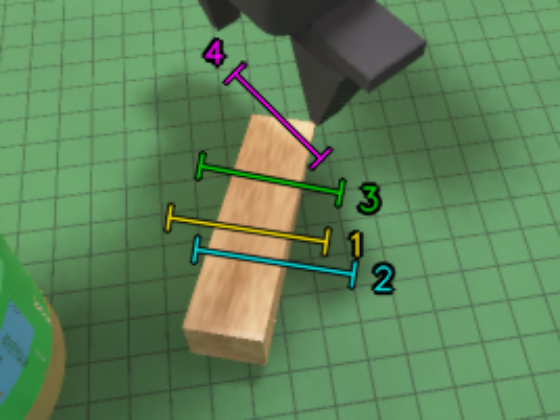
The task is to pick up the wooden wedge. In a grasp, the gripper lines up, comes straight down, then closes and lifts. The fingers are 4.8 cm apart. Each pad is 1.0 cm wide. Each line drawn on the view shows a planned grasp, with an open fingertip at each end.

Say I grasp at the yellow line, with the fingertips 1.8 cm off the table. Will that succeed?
No
